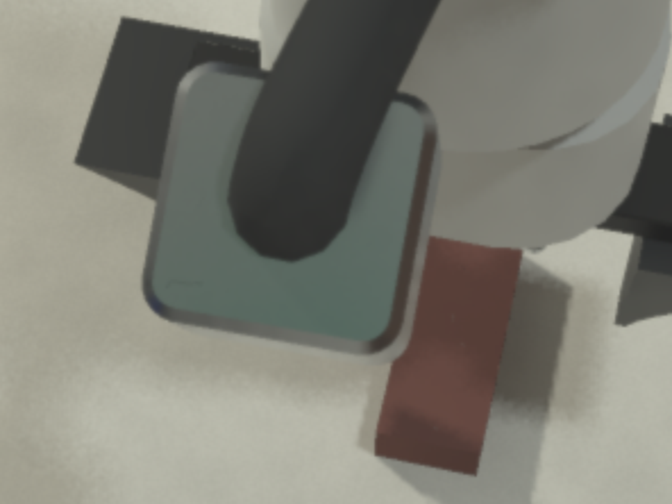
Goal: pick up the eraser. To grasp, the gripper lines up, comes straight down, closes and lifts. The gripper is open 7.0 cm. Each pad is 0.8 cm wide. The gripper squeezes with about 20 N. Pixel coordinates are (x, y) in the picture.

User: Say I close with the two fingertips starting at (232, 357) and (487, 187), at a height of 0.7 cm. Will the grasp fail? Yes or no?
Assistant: Yes
